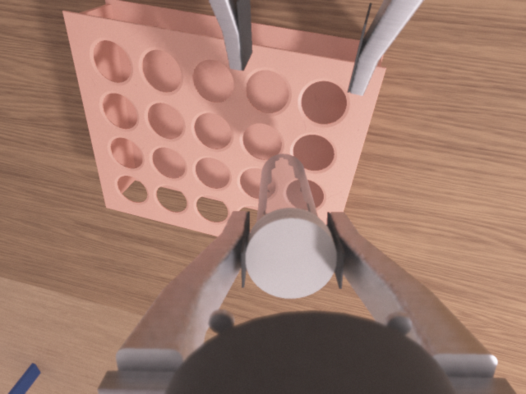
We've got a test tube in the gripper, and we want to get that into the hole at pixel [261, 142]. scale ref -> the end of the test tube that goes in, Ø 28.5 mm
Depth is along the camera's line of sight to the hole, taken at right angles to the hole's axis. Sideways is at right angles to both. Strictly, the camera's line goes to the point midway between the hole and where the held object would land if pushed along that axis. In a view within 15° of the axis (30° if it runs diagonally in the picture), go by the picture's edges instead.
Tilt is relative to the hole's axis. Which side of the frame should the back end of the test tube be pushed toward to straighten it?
Left
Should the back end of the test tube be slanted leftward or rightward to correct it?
It should be slanted leftward.
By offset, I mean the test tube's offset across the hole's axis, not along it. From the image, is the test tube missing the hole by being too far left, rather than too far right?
No
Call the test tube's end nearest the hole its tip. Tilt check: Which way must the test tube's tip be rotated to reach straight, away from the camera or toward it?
The tip must be rotated 20.4° toward the camera.
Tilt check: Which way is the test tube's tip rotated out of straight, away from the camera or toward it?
The tip is rotated 20.4° away from the camera.
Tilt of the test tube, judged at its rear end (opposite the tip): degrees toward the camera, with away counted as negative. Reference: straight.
20.4°
